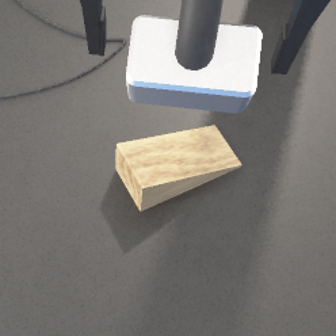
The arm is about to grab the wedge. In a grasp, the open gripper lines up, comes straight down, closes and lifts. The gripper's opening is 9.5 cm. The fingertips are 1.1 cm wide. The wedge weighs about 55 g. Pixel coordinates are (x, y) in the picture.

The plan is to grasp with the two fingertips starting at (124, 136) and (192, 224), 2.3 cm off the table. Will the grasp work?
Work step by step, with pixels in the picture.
Way in: clear.
The fingers overlap it by 1.2 cm from their tips.
Width at the pads: 4.4 cm
Once gripped, the pads press on it head-on.
Weight: about 55 g
Center of mass: (165, 166), 1.7 cm horizontally from the middle of where it's gripped
The pads can hold that.
Answer: Yes
